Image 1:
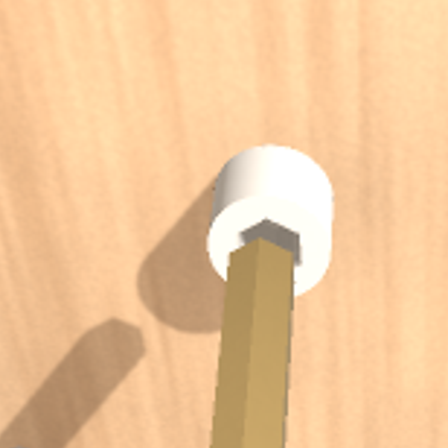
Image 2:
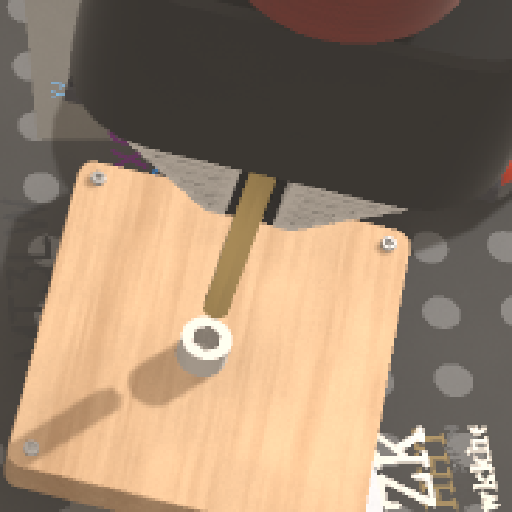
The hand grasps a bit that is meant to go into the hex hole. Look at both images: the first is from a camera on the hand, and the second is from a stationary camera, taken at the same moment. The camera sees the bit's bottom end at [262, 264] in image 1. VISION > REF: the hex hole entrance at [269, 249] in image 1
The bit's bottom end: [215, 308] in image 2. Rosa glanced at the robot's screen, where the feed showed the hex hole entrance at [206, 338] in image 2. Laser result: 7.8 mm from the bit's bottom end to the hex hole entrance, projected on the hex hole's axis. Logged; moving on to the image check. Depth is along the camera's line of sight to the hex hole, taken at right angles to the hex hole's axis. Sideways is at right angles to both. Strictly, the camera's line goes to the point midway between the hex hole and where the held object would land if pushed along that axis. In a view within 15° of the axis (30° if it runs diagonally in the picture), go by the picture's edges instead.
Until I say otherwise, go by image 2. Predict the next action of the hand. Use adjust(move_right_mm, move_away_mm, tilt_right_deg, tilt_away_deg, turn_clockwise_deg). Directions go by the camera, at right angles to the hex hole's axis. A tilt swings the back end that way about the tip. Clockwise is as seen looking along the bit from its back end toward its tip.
adjust(0.2, -4.0, -1, 1, -1)
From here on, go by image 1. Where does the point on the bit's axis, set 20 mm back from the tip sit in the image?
[250, 415]
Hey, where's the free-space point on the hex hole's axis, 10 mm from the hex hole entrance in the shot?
[263, 314]
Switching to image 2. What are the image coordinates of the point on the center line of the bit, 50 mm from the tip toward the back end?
[254, 199]
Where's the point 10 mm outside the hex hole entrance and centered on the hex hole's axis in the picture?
[213, 317]
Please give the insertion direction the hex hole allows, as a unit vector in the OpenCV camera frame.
[0.01, 0.50, 0.86]
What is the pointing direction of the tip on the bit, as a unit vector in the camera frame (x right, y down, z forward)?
[0.01, 0.48, 0.88]
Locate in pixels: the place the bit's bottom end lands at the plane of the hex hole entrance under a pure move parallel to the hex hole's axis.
[210, 324]
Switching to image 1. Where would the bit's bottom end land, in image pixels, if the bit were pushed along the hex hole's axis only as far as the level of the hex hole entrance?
[267, 214]
